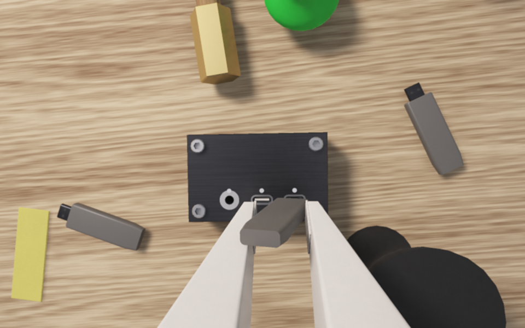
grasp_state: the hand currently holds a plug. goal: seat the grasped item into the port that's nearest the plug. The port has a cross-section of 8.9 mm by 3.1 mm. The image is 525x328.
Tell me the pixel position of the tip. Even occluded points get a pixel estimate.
(296, 200)
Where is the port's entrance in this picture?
(294, 199)
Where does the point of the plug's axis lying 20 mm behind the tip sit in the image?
(284, 213)
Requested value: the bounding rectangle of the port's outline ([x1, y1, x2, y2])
[285, 196, 304, 202]
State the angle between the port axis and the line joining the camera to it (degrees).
8
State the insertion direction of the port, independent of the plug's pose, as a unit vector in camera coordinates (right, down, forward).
[0.05, -0.03, 1.00]
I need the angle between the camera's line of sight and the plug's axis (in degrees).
19
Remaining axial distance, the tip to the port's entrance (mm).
Hard to tell from nearly end-on: roughly 4 to 21 mm. A look from the side would settle it.
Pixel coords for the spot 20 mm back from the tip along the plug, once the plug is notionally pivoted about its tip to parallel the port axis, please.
(299, 208)
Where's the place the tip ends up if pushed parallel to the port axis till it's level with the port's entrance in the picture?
(294, 196)
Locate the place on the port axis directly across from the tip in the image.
(296, 204)
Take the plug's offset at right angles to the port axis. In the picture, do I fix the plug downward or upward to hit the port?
Fix it downward in the picture.
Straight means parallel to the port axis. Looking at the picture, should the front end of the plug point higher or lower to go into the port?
lower
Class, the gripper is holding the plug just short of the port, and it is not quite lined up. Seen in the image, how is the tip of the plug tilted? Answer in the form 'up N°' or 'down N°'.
up 6°
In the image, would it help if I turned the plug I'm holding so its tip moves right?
No
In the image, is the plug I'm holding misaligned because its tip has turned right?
Yes
